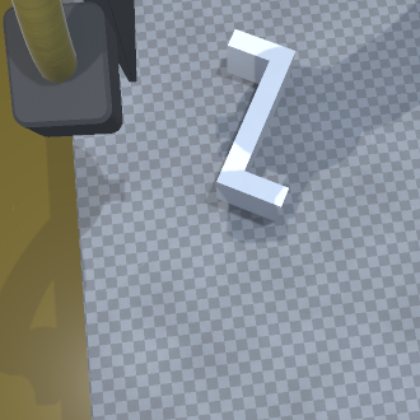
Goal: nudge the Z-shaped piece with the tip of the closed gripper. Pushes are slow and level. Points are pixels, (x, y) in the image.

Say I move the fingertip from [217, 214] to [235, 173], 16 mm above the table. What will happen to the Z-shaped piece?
It slides along with almost no turn.
